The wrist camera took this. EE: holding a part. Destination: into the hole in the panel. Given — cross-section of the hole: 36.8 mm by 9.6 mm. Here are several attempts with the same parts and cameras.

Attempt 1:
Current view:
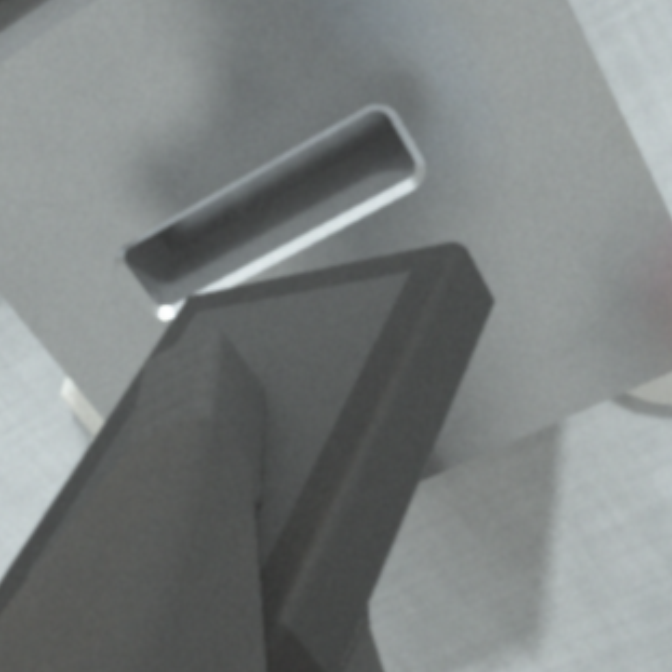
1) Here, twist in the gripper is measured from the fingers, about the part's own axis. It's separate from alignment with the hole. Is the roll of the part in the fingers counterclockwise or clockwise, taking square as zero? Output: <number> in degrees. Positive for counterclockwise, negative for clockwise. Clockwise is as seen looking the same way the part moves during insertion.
-2.6
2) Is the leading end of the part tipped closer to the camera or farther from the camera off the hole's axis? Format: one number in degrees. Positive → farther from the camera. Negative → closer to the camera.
-15.4
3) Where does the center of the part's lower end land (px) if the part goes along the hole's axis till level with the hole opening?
(329, 219)
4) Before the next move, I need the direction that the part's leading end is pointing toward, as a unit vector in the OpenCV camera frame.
[0.42, -0.69, 0.59]

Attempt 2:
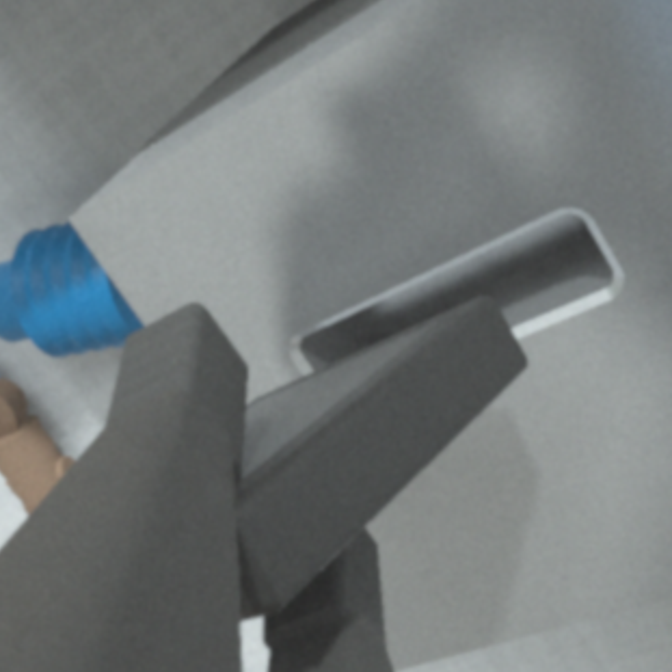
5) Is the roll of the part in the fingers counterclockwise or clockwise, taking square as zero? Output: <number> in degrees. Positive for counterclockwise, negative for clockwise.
11.8
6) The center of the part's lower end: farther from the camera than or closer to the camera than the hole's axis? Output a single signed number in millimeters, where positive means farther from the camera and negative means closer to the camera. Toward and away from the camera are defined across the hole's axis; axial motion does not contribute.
4.9
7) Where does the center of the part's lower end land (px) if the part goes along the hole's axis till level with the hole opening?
(400, 341)
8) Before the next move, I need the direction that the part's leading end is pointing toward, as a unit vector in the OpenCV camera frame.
[0.60, -0.40, 0.69]

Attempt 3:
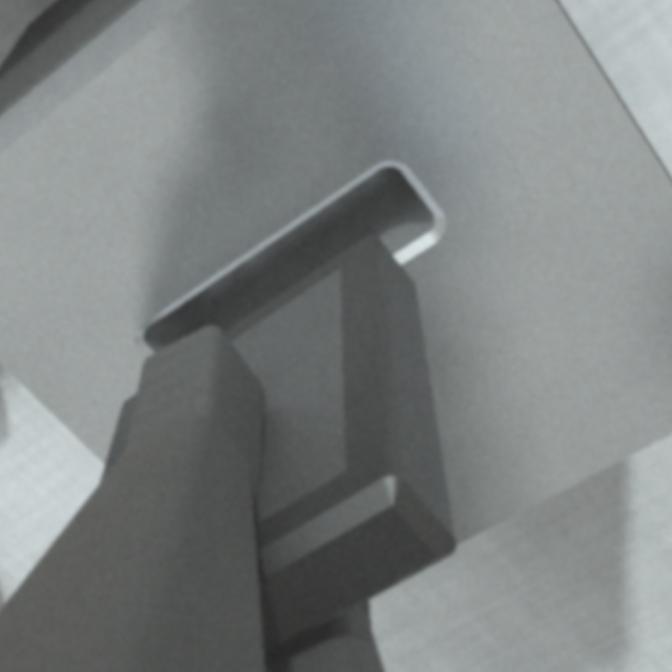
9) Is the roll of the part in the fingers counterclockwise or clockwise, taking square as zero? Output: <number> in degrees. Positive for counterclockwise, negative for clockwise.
6.8
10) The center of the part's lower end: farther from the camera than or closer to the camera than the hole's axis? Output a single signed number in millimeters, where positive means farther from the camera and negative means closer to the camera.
3.5
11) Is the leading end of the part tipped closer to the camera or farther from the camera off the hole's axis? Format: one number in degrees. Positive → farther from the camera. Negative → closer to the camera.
3.1
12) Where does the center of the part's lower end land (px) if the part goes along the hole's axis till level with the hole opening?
(265, 310)
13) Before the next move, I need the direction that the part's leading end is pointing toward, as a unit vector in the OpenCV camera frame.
[0.09, -0.49, 0.87]

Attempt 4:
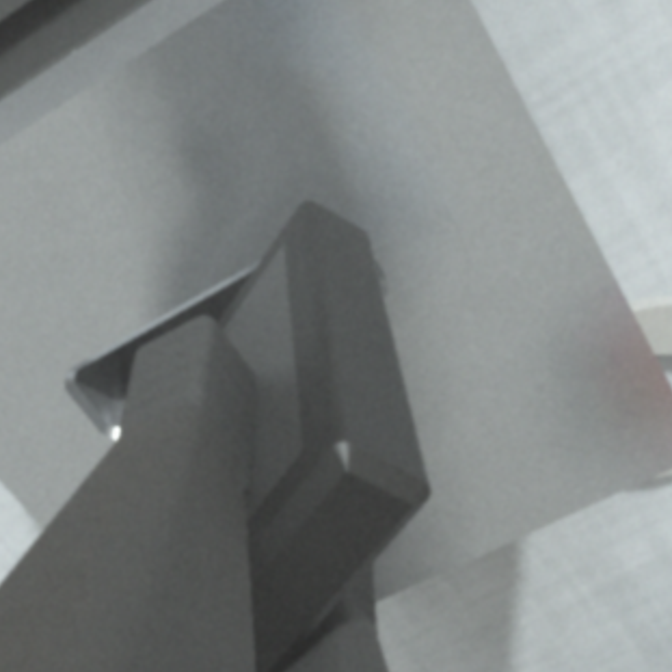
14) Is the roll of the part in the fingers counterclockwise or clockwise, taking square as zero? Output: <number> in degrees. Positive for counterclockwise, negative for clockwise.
26.2
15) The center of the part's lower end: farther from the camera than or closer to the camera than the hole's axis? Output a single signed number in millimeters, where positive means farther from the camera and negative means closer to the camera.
-1.5
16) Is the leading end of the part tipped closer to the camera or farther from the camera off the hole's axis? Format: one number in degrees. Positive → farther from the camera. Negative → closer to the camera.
0.0
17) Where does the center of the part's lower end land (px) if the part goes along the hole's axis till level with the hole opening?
(247, 325)
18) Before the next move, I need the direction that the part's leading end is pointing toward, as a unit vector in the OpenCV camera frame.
[0.02, -0.51, 0.86]

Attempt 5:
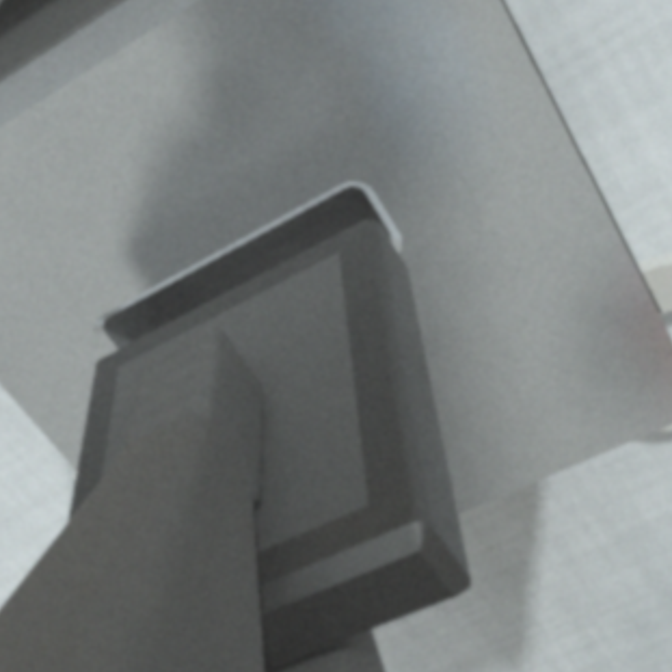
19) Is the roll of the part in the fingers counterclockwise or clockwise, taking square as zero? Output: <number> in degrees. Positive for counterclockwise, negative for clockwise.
0.0
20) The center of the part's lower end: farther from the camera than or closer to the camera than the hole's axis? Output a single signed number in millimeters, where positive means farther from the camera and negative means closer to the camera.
-3.8
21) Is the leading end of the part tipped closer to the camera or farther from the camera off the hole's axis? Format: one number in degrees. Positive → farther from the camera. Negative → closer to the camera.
-3.1
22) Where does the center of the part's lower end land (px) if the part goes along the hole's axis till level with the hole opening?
(249, 261)
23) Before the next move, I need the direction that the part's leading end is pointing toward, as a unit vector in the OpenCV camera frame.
[0.03, -0.60, 0.80]
